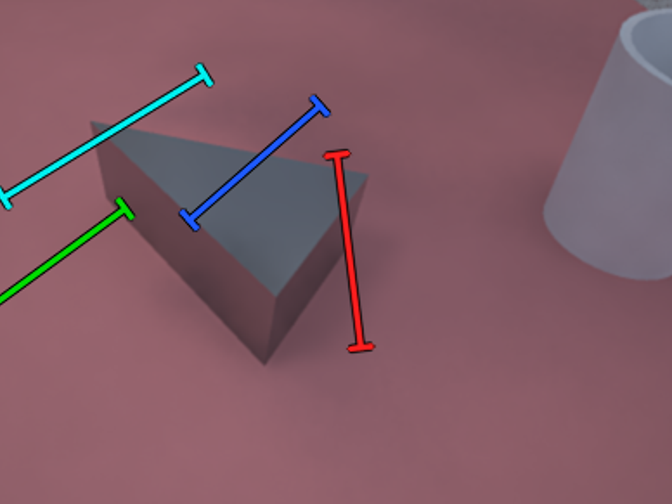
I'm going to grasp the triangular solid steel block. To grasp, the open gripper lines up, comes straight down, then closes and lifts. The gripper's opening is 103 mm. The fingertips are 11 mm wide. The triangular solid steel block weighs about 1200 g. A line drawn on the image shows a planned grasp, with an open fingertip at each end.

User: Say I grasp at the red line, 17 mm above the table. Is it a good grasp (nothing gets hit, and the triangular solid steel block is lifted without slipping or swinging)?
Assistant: No.
